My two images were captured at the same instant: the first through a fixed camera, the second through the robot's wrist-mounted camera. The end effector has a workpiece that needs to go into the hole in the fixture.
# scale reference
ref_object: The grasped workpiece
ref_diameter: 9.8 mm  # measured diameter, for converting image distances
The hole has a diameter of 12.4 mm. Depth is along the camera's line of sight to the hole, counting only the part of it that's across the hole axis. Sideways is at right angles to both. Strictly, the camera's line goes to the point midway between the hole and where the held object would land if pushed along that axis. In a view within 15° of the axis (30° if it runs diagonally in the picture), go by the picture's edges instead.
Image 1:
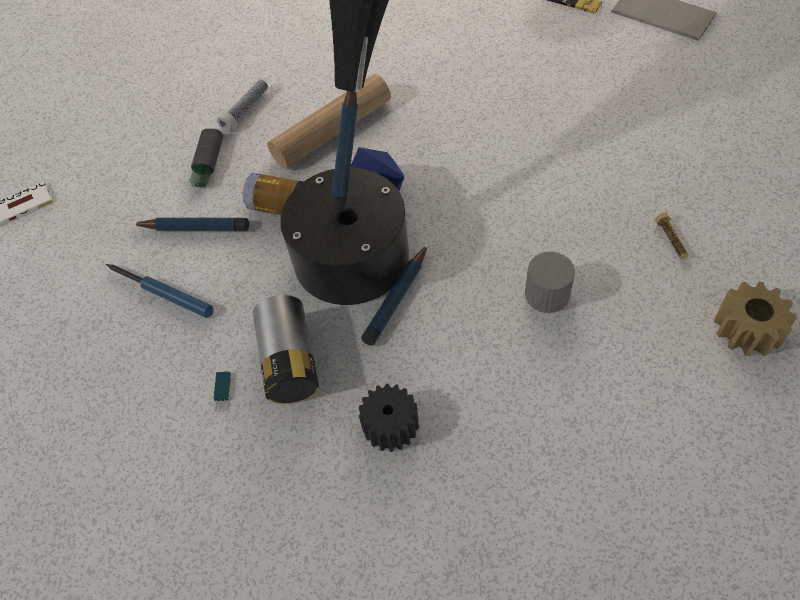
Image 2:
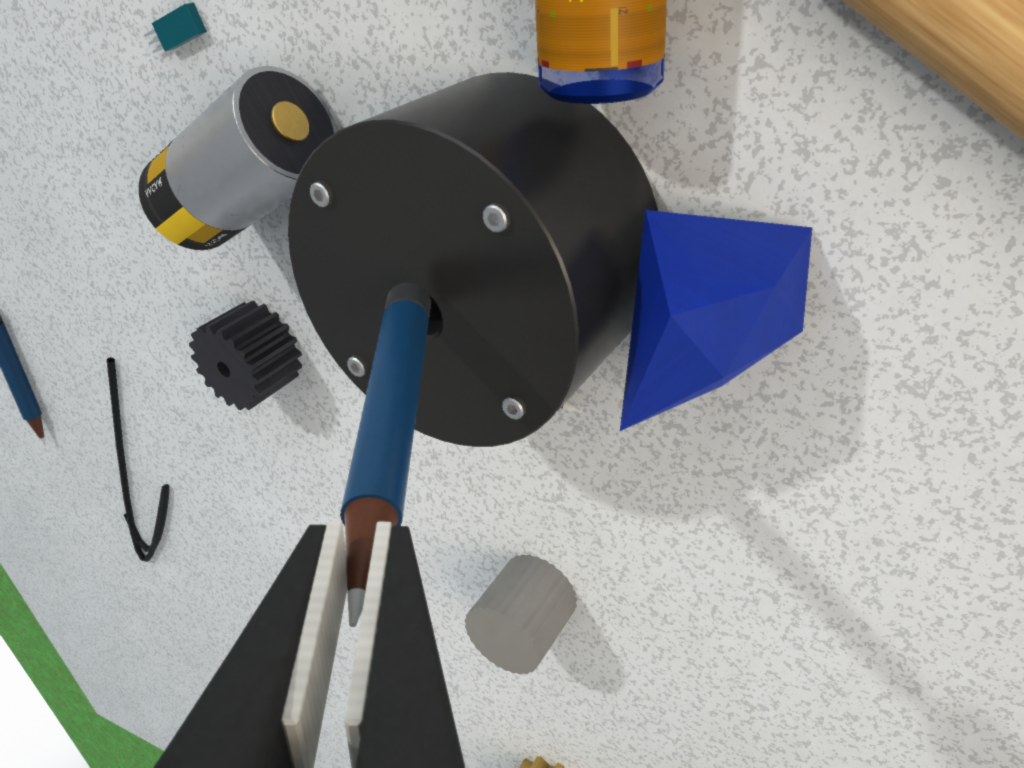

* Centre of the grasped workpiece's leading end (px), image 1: (337, 206)
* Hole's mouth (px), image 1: (347, 216)
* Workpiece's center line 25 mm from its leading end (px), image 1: (342, 170)
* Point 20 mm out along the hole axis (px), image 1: (343, 196)
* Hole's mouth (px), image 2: (417, 313)
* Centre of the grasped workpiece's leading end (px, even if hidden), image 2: (409, 299)
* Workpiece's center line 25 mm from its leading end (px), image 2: (398, 362)
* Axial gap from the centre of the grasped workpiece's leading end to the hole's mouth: 5.0 mm
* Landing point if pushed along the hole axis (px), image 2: (422, 290)
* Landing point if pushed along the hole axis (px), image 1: (338, 211)
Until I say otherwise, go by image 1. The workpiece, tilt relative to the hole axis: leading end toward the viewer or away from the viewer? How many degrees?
27 degrees toward
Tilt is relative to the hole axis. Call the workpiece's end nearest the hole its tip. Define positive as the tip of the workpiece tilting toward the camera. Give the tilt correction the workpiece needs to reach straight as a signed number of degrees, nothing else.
-27
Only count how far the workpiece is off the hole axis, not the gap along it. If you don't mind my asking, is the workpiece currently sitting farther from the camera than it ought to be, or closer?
farther
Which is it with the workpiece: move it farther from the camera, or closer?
Move it closer to the camera, 5.2 mm.
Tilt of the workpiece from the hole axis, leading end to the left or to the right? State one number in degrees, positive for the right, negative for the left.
-17
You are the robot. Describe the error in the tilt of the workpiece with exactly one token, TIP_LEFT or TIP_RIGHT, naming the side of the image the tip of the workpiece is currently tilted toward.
TIP_LEFT
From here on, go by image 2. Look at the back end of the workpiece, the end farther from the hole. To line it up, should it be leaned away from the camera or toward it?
Away
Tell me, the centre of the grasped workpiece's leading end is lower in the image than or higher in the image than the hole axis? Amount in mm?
3.8 mm higher
